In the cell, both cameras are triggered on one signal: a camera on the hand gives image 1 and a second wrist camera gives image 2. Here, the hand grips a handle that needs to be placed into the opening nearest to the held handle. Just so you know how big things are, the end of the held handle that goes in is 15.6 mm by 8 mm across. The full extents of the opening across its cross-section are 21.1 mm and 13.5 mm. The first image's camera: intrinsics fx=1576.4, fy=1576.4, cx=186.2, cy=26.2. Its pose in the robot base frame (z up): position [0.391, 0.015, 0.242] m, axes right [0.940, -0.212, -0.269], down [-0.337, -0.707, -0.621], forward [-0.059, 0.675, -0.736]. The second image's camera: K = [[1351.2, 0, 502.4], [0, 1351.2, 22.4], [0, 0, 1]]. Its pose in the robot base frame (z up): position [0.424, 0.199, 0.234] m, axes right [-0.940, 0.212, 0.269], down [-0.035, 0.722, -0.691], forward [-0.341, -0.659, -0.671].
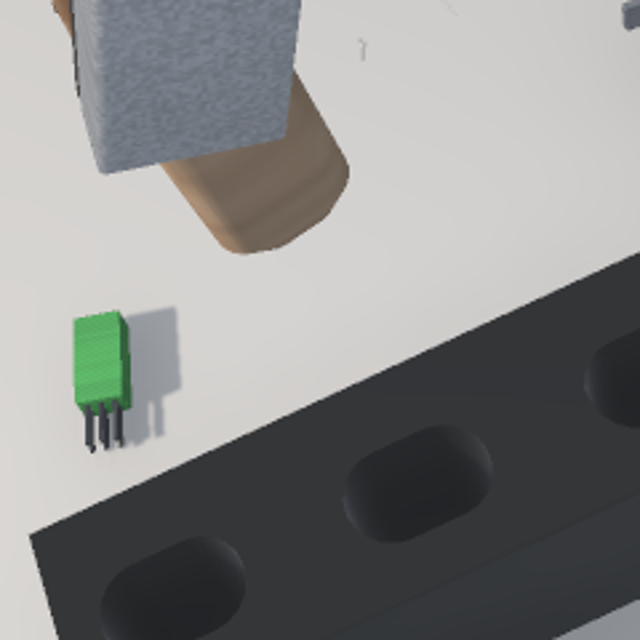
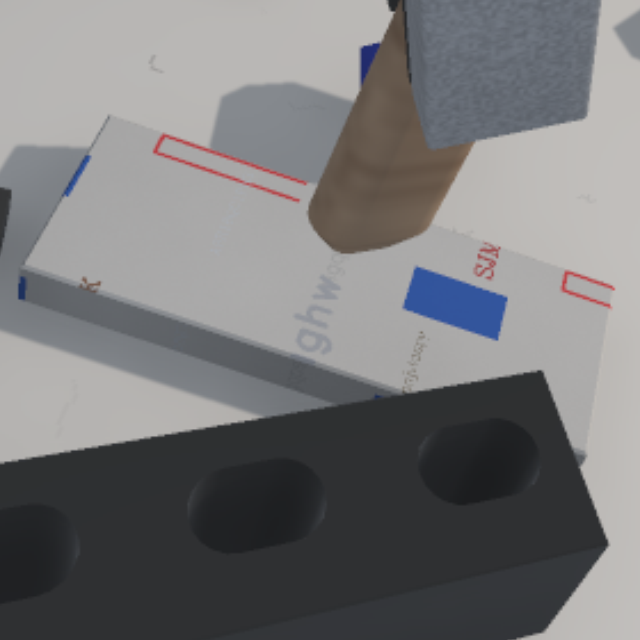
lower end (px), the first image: [293, 216]
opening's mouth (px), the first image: [417, 482]
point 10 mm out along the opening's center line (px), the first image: [405, 451]
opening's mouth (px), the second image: [257, 504]
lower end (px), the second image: [360, 234]
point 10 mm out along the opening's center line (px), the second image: [268, 473]
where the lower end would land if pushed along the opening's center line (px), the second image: [270, 502]
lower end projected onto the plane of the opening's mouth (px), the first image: [404, 488]
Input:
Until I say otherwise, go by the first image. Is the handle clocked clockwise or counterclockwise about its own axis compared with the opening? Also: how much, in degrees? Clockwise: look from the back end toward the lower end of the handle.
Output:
counterclockwise, 7°
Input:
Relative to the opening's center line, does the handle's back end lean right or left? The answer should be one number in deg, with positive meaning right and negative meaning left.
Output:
-6
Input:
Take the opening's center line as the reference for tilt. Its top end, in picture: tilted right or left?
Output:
left
